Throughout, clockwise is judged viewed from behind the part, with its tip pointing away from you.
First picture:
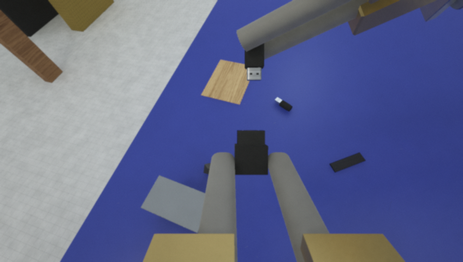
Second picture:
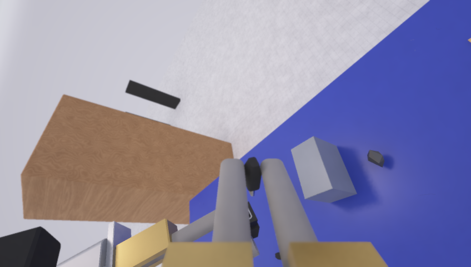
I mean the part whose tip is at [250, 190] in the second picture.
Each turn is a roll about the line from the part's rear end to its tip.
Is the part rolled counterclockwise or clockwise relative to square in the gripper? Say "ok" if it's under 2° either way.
counterclockwise
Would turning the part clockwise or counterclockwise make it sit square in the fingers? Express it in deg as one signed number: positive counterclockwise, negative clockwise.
-17
